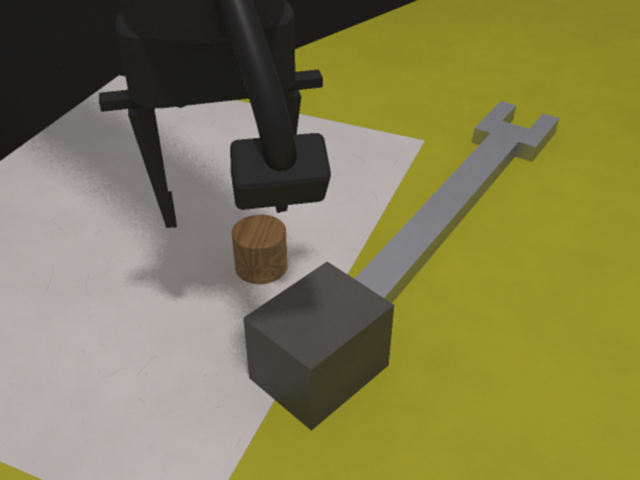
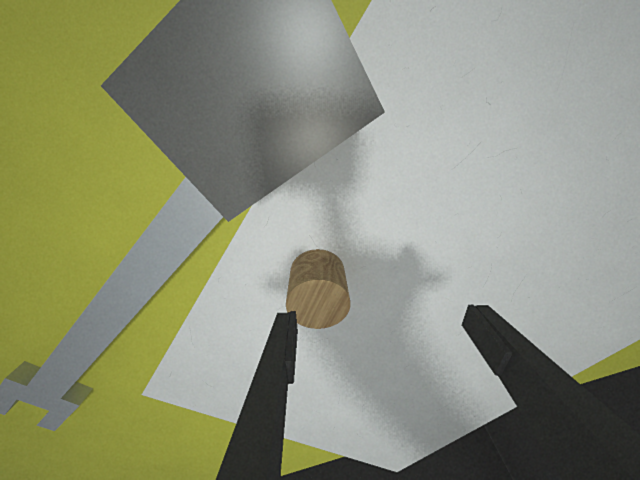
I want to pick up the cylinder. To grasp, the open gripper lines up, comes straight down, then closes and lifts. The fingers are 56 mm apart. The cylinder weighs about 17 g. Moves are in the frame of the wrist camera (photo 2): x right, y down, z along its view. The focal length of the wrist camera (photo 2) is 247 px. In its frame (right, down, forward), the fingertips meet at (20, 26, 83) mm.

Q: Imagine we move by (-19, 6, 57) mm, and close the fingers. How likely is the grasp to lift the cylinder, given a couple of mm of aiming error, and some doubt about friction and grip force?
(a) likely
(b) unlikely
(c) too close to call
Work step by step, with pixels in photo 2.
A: Open fingertips: (272, 297) and (371, 293)
Their height above the table: 22 mm
Way in: clear.
The fingers overlap it by 8 mm from their tips.
Width at the pads: 34 mm
Once gripped, the pads press on it head-on.
Weight: about 17 g
Center of mass: (317, 287), 0 mm horizontally from the middle of where it's gripped
The pads can hold that.
Answer: a
